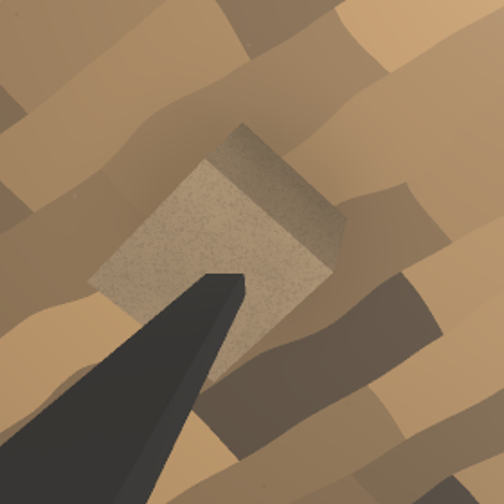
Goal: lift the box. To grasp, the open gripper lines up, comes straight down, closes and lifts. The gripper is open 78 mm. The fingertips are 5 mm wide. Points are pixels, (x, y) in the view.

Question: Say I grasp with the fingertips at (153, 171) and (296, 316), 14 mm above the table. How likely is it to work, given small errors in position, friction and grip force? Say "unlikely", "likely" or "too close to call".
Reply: likely
